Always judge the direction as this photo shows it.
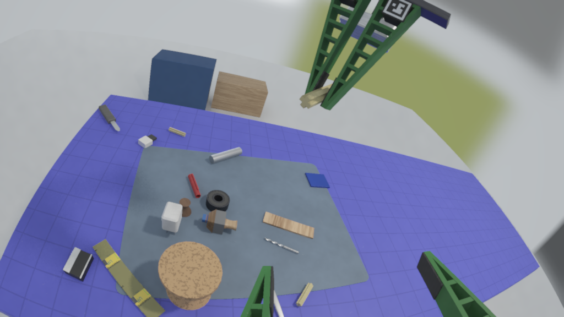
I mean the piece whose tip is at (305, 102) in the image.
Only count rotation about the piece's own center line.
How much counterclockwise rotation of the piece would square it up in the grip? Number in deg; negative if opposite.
18.4
